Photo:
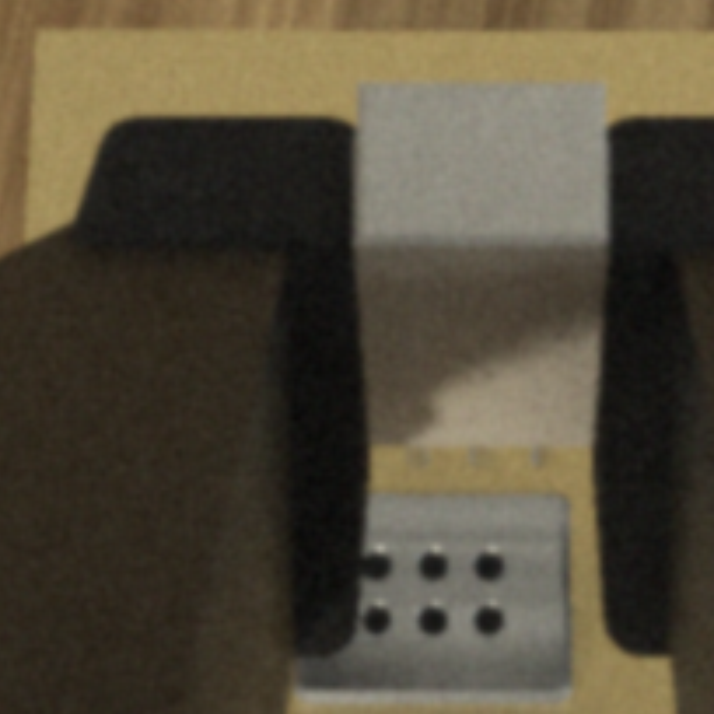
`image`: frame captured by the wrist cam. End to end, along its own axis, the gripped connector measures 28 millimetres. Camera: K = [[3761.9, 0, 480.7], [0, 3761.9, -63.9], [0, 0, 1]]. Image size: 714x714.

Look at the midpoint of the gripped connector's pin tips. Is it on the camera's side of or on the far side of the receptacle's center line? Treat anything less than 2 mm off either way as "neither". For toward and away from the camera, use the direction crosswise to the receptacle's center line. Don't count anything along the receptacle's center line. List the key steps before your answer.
Bottom at (481, 428), receptacle at (433, 591)
Gap along the axis ≈ 19.2 mm
Pushed straight in, it lands at (478, 569)
Its miss has a component of 22.1 px away from the camera
Scale that way ≈ 21.41 px/mm
Offset = 22.1 / 21.41 = 1.0 mm
So: neither
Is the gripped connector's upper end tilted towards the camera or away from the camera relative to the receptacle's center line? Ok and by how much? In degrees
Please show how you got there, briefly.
Bottom at (481, 428)
20 mm back along its center line: (481, 242)
If it were straight, that would be at (484, 242)
The difference has a component of 0.1 px towards the camera
At about 25.77 px/mm, that's 0.1 / 25.77 = 0.0 mm
Its upper end leans asin(0.0 / 20) = 0° that way
So: 0°
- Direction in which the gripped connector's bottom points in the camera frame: [0.00, 0.45, 0.89]
